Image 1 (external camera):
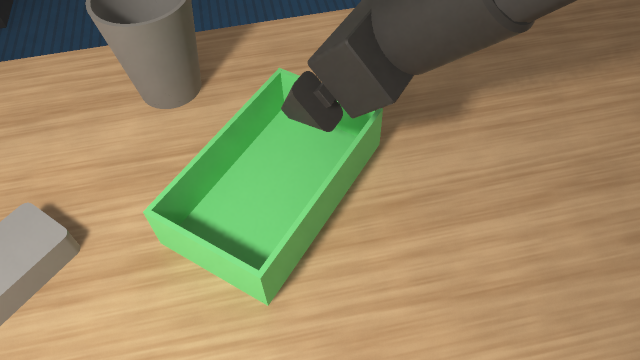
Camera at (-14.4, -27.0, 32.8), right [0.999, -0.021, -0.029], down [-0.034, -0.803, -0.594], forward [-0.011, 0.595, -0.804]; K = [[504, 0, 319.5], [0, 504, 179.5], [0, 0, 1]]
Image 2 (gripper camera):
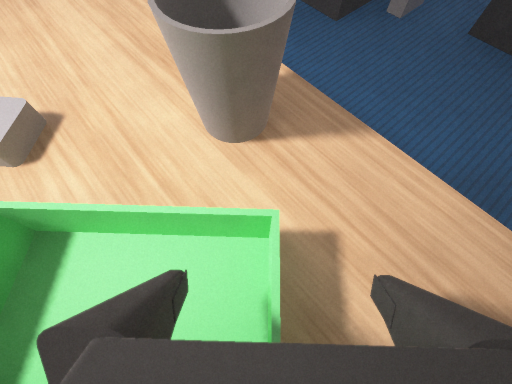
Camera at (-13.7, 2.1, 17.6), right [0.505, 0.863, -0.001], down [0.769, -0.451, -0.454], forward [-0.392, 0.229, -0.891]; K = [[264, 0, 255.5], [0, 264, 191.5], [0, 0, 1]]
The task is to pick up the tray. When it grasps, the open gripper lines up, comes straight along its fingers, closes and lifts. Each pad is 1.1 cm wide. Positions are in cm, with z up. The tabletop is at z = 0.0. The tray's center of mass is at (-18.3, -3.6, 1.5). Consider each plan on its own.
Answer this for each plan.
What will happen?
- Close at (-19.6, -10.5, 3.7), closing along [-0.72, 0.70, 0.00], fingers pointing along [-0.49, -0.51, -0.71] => It's held firmly, and lifts cleanly.
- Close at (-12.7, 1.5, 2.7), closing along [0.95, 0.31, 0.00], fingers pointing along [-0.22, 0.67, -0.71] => It swings in the fingers, since they grip too far from its center of mass.
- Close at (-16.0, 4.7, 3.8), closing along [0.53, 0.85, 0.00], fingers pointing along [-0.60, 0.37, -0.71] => It's held firmly, and lifts cleanly.
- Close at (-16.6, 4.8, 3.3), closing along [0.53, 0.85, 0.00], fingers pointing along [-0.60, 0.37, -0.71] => It's held firmly, and lifts cleanly.
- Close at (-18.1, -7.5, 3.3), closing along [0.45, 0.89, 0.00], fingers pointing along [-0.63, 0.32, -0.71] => A finger hits the tray on the way in.
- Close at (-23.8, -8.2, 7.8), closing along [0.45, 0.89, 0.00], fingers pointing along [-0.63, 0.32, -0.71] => The fingers miss it, and close on air.
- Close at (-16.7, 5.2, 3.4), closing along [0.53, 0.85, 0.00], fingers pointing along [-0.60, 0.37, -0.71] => It's held firmly, and lifts cleanly.
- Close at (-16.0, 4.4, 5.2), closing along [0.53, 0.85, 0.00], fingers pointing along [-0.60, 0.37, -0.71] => The fingers miss it, and close on air.
